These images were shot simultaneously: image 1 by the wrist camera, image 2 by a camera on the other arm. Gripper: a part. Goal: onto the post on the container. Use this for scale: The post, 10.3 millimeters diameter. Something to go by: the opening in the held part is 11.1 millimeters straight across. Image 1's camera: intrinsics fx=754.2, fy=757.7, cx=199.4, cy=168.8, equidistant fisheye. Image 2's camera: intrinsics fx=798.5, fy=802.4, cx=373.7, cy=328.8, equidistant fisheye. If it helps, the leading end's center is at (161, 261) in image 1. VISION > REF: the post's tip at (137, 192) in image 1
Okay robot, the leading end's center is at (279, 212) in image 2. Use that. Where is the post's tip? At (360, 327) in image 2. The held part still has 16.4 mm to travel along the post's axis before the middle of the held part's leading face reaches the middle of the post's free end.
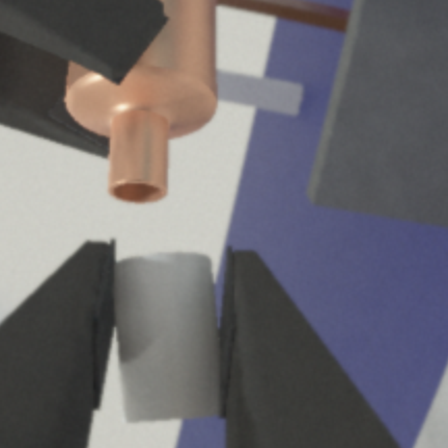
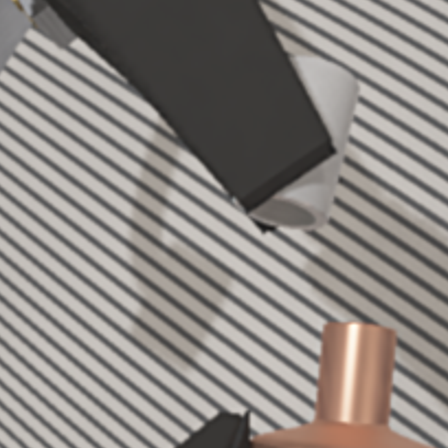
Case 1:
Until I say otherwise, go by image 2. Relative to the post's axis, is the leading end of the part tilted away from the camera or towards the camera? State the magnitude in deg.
5° towards

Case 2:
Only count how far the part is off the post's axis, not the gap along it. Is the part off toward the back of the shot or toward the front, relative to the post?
Toward the back

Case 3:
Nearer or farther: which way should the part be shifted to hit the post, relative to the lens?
Nearer

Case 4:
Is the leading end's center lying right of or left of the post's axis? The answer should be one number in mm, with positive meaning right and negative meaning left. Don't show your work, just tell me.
-13

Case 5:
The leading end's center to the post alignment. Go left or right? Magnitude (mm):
13 mm right

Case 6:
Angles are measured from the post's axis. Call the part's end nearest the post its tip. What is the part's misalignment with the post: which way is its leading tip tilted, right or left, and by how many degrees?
Left, 7 degrees
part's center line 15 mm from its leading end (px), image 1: (170, 365)
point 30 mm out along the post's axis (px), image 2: (378, 122)
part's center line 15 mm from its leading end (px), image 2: (303, 123)
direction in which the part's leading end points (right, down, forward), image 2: [-0.20, 0.96, -0.20]
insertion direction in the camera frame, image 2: [-0.09, 0.99, -0.11]
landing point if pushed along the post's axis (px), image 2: (268, 322)
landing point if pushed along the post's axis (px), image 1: (164, 159)

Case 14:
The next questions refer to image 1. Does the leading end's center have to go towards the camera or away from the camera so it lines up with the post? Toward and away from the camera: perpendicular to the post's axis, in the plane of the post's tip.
away

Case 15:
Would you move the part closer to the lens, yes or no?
No
